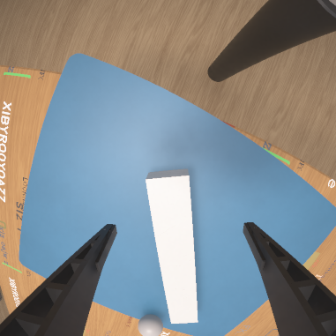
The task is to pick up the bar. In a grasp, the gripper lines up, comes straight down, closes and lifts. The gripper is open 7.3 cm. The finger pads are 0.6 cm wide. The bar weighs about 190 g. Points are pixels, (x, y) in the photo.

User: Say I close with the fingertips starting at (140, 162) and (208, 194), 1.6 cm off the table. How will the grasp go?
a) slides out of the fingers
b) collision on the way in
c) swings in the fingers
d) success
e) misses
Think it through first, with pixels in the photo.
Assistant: Way in: clear.
The fingers overlap it by 0.7 cm from their tips.
They meet a corner or a slope.
That's too steep for friction to hold.
Answer: a
